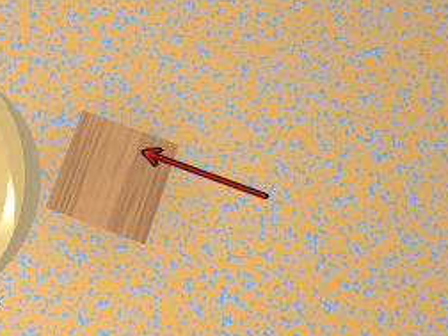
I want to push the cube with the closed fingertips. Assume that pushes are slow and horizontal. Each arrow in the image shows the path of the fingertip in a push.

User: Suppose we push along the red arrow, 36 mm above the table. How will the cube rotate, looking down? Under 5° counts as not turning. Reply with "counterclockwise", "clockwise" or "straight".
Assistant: counterclockwise
